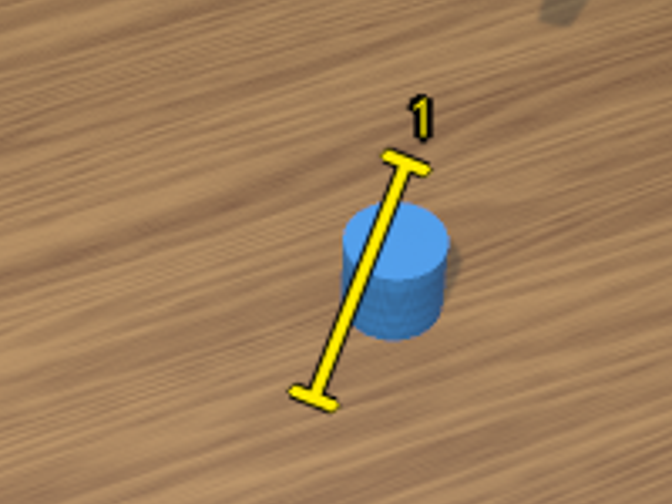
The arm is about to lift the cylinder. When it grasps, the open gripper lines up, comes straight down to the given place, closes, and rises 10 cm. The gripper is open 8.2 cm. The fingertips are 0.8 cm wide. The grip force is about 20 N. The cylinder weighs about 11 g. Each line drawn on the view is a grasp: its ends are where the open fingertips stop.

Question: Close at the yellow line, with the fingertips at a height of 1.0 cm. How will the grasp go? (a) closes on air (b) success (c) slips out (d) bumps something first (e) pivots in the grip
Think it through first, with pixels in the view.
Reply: Open fingertips: (313, 398) and (406, 162)
Way in: clear.
The fingers overlap it by 1.3 cm from their tips.
Width at the pads: 2.4 cm
Once gripped, the pads press on it about 20° from head-on.
Weight: about 11 g
Center of mass: (393, 271), 0.8 cm horizontally from the middle of where it's gripped
The pads can hold that.
Answer: b
